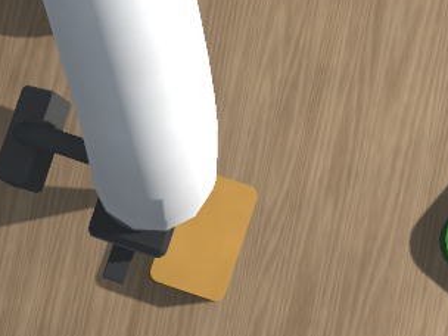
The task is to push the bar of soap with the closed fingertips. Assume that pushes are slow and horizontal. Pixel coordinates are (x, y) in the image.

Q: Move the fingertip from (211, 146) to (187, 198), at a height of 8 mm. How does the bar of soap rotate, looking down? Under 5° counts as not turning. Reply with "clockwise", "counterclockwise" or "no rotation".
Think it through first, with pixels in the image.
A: In the image, it goes mostly down.
The center of mass is at (202, 235).
The push's line passes left of the center of mass.
Pushing down, left of the center of mass, turns it counterclockwise.
Answer: counterclockwise
